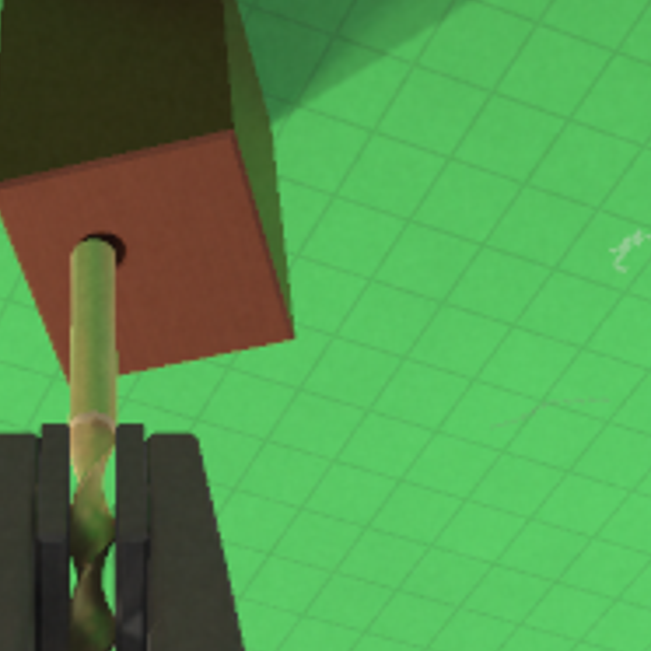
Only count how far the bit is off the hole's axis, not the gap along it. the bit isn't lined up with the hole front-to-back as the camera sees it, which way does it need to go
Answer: back, away from the camera
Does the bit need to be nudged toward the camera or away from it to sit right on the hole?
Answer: Away from it
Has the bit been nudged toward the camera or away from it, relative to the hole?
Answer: Toward it
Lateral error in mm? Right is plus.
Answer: -0.8 mm
